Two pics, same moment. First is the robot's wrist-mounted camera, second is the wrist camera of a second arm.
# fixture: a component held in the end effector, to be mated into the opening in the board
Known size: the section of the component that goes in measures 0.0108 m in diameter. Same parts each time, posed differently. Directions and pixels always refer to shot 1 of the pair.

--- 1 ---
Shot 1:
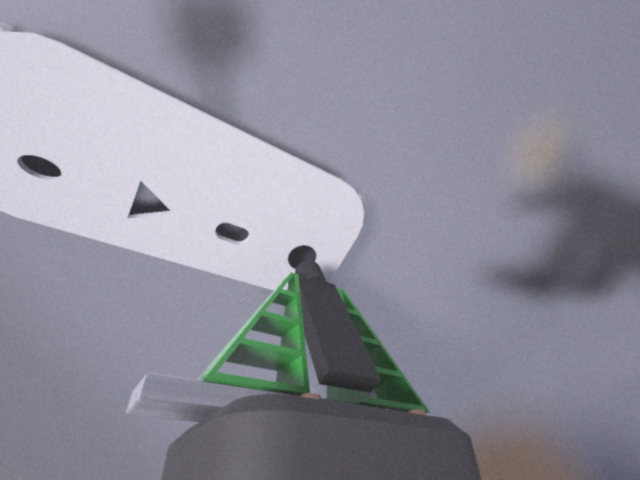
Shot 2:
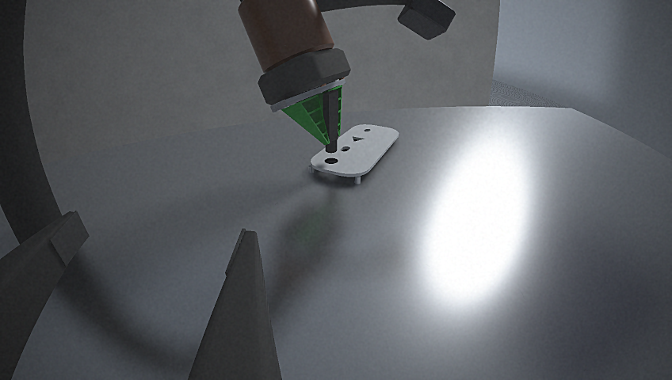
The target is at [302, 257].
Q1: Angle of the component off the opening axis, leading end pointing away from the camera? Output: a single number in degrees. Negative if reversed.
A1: 0

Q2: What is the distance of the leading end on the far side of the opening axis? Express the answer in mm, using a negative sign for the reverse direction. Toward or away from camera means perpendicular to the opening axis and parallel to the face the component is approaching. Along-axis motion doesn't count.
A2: 0
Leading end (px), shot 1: [307, 271]
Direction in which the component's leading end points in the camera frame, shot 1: [-0.25, -0.48, 0.84]

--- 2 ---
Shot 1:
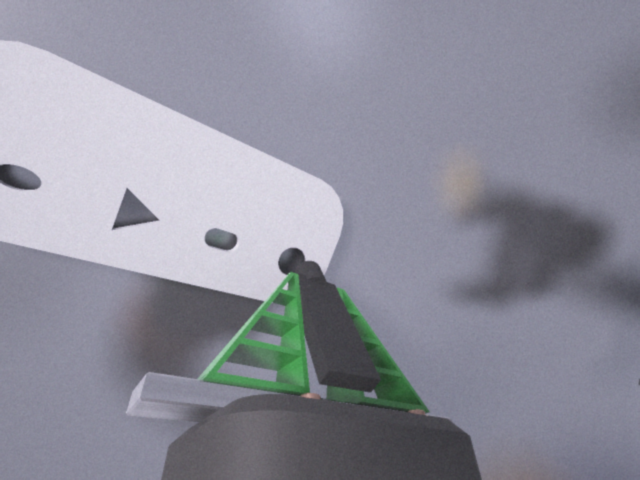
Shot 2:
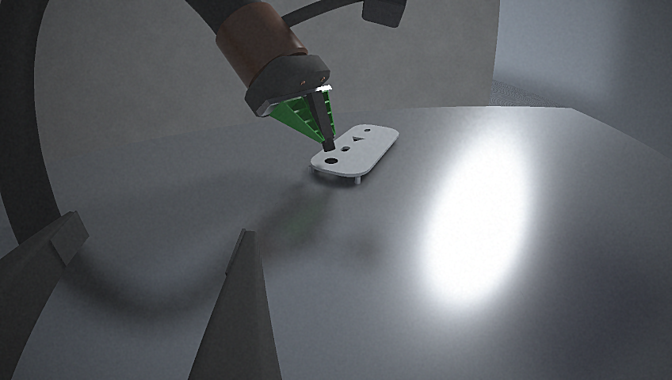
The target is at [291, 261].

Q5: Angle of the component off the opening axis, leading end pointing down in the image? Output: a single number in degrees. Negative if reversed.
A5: -15

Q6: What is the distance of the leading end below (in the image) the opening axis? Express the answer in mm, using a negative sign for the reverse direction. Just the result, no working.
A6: 1
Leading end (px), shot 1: [307, 271]
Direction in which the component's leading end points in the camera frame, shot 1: [-0.25, -0.48, 0.84]

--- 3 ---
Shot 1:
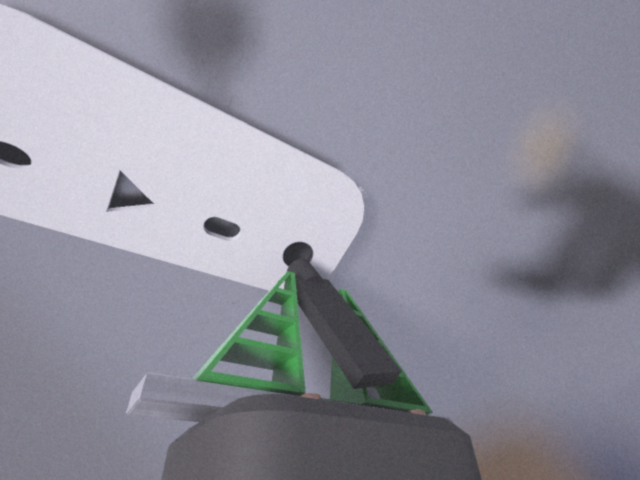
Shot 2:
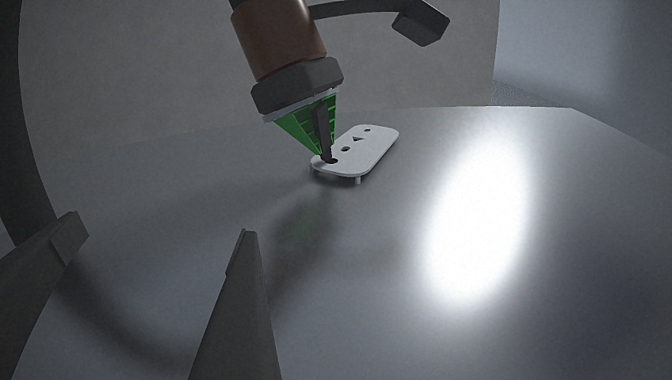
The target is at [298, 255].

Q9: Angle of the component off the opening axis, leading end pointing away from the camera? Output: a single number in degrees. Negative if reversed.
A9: -10

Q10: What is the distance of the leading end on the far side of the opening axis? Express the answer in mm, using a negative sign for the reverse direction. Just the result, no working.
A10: 4
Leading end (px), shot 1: [298, 269]
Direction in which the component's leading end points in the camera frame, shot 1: [-0.48, -0.53, 0.70]

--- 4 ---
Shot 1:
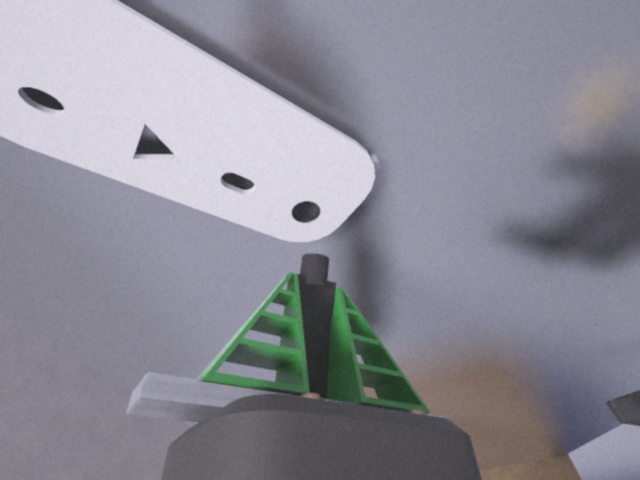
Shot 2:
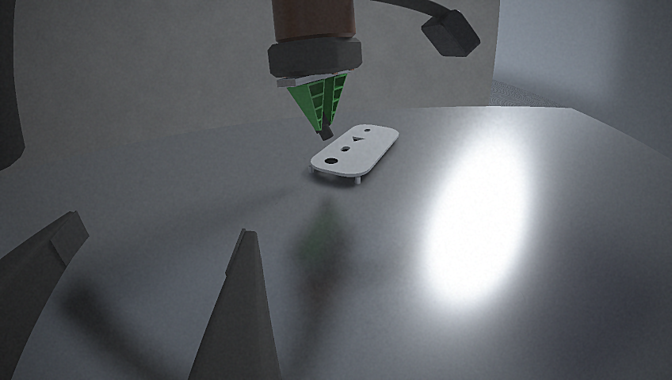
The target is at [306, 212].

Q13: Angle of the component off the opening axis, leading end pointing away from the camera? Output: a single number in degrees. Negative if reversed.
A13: -24

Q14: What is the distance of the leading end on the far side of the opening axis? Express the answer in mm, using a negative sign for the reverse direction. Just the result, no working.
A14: 3
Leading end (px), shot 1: [315, 257]
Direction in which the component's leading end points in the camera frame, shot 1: [0.10, -0.94, 0.32]

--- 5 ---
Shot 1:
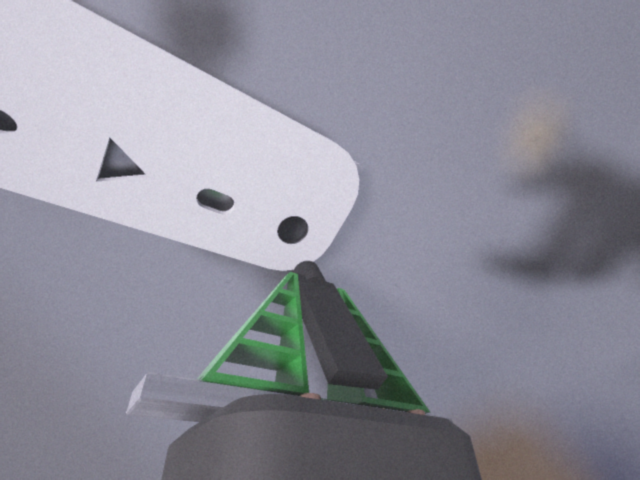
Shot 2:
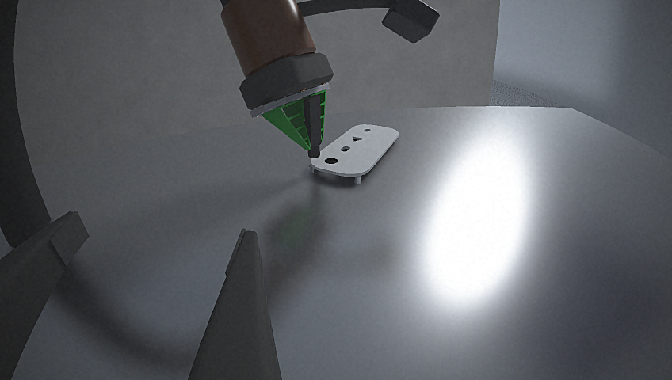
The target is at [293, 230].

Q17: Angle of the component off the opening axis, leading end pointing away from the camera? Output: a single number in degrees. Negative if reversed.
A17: -1

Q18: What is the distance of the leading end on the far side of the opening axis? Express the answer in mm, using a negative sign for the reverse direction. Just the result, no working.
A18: 16
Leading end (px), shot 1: [305, 271]
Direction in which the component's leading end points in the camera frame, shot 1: [-0.31, -0.48, 0.82]
